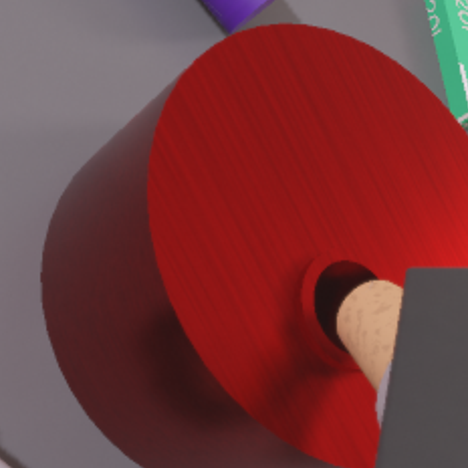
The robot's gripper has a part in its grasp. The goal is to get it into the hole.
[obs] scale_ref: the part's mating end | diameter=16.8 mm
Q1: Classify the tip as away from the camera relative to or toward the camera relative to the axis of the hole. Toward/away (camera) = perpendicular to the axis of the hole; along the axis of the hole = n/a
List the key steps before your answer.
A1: Tip at (371, 316), hole at (354, 307)
Gap along the axis ≈ 6.0 mm
Pushed straight in, it lands at (349, 325)
Its miss has a component of 11.1 px toward the camera
Scale that way ≈ 4.44 px/mm
Offset = 11.1 / 4.44 = 2.5 mm
Answer: toward
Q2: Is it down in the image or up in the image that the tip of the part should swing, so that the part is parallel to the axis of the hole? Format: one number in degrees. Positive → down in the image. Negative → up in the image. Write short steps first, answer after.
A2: Tip at (371, 316)
10 mm back along its center line: (401, 342)
If it were straight, that would be at (411, 300)
The difference has a component of 35.5 px down in the image
At about 6.37 px/mm, that's 35.5 / 6.37 = 5.6 mm
Its rear end leans asin(5.6 / 10) = 34° that way, so its tip points up in the image
Answer: 34
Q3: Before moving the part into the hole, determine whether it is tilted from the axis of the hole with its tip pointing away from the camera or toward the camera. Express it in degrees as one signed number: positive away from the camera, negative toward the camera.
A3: 24
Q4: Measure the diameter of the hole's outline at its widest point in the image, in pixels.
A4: 99 px
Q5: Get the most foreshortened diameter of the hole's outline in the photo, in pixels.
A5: 74 px
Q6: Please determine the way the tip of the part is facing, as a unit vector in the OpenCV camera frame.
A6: [-0.53, -0.43, 0.73]
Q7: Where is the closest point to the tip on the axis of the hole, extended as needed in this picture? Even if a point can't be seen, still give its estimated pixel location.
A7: (376, 298)
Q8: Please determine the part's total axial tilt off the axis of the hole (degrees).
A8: 40 deg
